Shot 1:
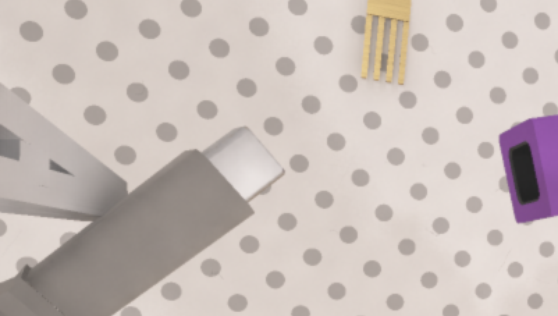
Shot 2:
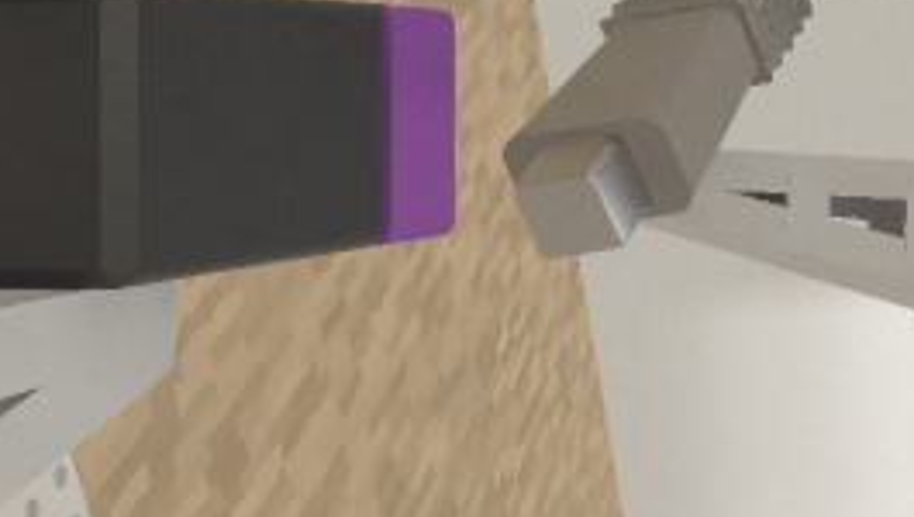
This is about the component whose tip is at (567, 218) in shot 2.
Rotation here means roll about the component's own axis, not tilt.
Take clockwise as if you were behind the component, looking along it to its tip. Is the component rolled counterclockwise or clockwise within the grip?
clockwise

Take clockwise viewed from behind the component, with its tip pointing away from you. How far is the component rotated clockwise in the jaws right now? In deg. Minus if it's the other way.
+10

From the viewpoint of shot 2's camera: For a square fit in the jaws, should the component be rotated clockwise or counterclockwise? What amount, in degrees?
clockwise, 10°

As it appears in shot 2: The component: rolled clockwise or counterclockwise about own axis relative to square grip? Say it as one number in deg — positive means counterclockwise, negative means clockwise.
+10
